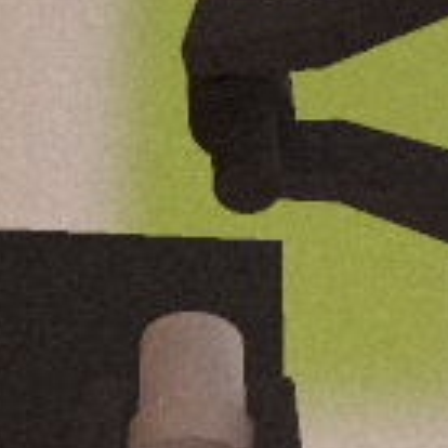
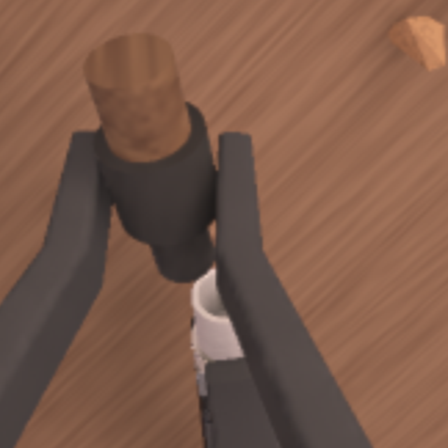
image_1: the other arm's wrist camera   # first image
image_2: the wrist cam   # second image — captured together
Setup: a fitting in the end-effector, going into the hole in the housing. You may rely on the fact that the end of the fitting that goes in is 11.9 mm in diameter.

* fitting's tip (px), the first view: (248, 191)
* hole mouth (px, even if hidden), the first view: (192, 345)
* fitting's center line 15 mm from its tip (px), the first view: (242, 127)
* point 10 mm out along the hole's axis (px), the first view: (192, 298)
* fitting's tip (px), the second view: (186, 260)
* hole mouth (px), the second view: (226, 293)
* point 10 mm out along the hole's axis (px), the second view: (224, 267)
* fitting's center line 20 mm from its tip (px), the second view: (166, 191)
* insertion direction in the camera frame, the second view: [0.05, 0.69, 0.72]
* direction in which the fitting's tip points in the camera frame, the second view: [0.14, 0.70, 0.70]
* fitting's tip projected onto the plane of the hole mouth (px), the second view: (197, 334)
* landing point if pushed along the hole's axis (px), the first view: (254, 310)
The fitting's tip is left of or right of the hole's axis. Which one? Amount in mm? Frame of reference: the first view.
9.9 mm right
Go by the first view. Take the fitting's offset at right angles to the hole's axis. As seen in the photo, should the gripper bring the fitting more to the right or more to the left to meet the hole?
It should bring it more to the left.
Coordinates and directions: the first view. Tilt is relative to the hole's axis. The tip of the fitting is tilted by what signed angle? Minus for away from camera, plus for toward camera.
-5.2°
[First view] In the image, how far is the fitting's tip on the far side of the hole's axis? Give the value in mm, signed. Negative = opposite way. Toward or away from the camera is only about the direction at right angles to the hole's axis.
-8.3
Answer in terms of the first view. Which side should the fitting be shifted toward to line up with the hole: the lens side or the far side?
the far side
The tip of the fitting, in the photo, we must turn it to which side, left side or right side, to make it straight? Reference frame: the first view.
left
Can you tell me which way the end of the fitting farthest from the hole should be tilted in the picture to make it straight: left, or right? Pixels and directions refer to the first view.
Right
